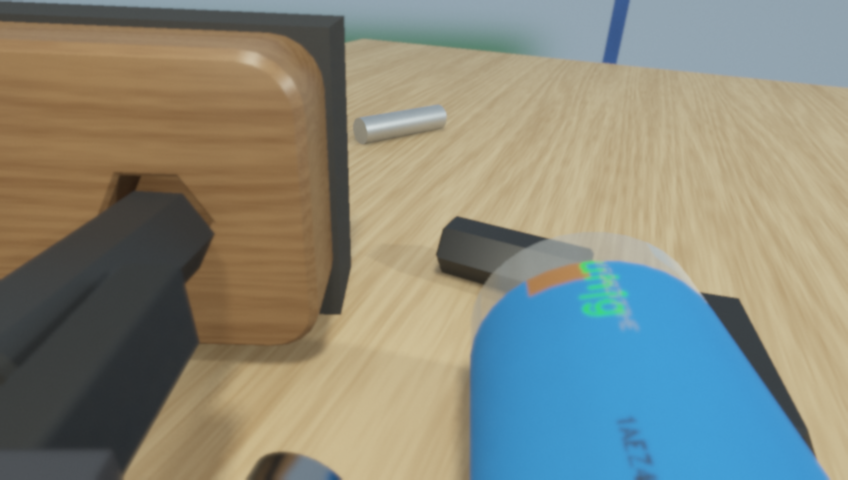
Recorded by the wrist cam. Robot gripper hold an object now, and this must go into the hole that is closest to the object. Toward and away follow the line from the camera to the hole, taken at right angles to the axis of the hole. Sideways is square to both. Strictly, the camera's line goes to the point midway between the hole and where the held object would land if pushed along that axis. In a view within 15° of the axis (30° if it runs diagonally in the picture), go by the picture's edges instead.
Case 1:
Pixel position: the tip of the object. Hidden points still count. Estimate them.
(171, 228)
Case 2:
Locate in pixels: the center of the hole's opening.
(156, 221)
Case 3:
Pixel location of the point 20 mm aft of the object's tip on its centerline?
(113, 277)
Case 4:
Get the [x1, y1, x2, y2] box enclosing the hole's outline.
[102, 176, 209, 262]
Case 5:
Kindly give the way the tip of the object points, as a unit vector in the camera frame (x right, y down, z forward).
[0.10, -0.47, 0.88]
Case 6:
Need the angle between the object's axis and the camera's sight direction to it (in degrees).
42
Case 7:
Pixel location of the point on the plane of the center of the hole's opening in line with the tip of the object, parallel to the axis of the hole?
(175, 223)
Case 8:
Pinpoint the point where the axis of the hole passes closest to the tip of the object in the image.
(151, 226)
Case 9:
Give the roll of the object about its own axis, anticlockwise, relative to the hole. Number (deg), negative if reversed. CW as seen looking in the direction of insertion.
2
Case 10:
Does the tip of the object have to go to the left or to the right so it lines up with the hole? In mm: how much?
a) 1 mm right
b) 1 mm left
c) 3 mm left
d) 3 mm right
c
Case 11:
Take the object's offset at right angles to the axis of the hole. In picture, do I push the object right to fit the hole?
No
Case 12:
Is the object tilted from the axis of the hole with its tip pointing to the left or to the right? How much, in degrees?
4° right
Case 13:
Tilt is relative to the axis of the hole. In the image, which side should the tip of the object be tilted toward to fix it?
Left
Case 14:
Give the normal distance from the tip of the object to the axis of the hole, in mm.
4
